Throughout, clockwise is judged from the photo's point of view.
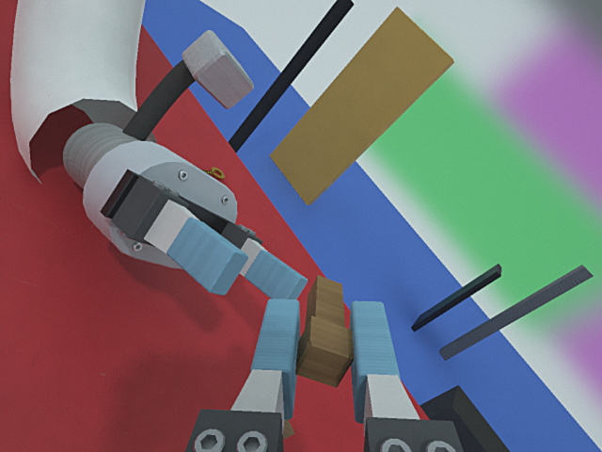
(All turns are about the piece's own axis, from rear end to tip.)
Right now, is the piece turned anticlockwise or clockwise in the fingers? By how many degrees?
22 degrees clockwise
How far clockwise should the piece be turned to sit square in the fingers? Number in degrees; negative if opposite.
-22
